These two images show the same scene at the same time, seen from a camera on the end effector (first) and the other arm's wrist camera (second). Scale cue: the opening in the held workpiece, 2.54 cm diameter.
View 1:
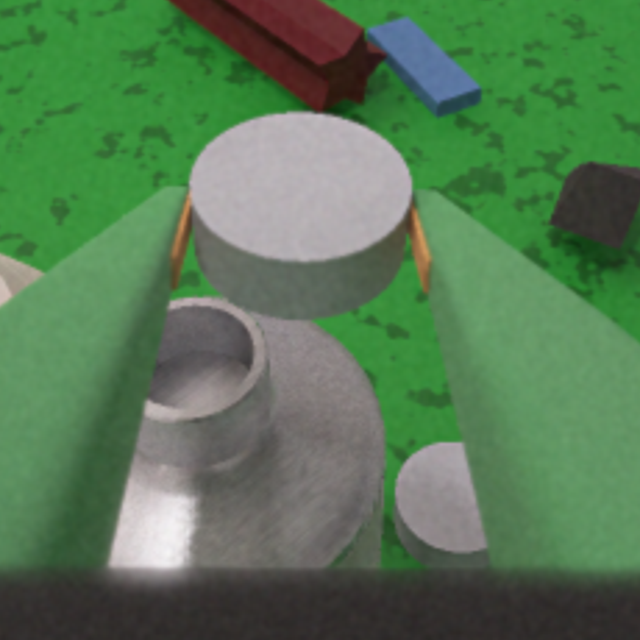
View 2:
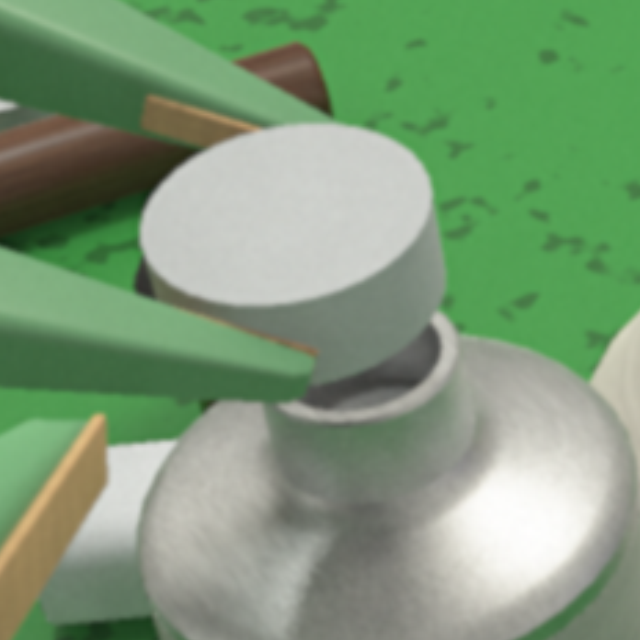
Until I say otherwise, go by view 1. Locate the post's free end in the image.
(190, 354)
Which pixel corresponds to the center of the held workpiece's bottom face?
(299, 240)
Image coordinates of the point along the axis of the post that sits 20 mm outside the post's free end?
(176, 263)
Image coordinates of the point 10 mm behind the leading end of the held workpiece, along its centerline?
(300, 186)
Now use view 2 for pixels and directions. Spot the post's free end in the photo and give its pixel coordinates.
(357, 356)
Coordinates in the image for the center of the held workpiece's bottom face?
(305, 294)
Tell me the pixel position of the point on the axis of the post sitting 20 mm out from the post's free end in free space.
(327, 214)
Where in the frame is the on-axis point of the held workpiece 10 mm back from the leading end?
(288, 218)
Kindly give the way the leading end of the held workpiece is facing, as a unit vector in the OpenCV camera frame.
[0.06, 0.75, 0.65]
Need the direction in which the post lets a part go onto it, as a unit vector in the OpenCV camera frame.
[0.07, 0.78, 0.62]
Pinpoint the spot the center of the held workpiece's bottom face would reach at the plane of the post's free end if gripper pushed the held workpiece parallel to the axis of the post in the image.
(342, 456)
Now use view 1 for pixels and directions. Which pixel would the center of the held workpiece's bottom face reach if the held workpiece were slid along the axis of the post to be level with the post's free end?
(303, 343)
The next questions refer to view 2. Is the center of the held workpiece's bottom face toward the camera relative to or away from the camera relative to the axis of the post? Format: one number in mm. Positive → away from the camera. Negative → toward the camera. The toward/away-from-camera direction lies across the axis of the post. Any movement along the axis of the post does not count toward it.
-16.7
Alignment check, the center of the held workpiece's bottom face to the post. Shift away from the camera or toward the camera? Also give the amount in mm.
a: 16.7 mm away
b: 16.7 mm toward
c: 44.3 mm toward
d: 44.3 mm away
a
